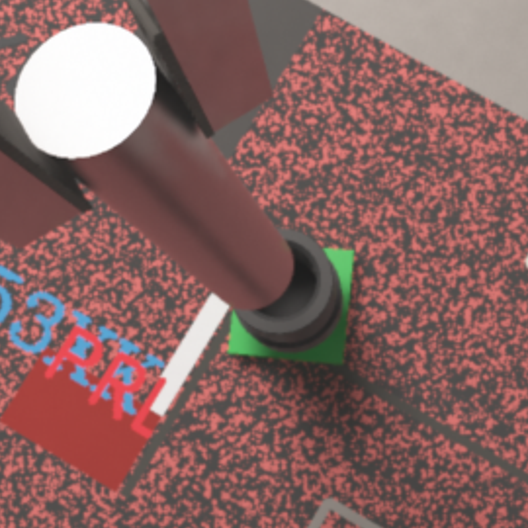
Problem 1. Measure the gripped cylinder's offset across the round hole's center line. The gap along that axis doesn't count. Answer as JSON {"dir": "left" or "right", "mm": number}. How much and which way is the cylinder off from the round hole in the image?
{"dir": "left", "mm": 3.1}
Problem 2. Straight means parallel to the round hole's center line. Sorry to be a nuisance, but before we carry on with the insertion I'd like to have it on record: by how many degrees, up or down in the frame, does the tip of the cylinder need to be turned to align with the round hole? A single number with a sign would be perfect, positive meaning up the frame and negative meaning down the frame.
+7°
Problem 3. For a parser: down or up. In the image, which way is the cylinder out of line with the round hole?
down
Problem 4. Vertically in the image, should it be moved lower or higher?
Higher
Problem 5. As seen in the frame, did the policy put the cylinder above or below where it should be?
Below
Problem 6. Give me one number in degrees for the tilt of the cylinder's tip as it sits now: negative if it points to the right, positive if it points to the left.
-9°
